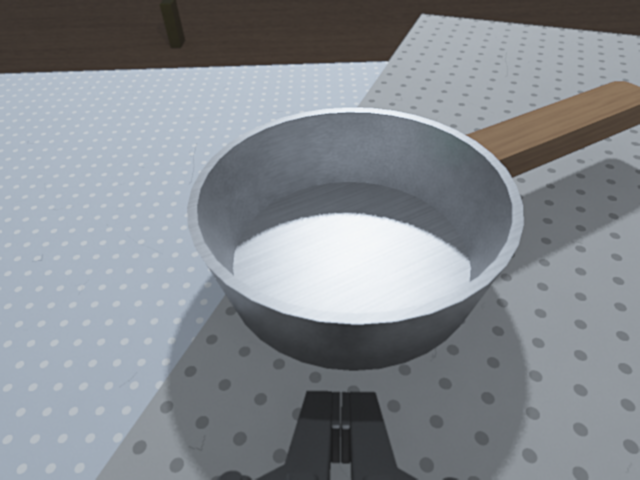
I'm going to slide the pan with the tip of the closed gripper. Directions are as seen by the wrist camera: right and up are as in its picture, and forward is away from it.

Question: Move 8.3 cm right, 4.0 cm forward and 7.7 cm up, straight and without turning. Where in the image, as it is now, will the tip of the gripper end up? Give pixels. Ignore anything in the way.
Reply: (538, 180)

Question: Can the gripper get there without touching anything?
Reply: No.
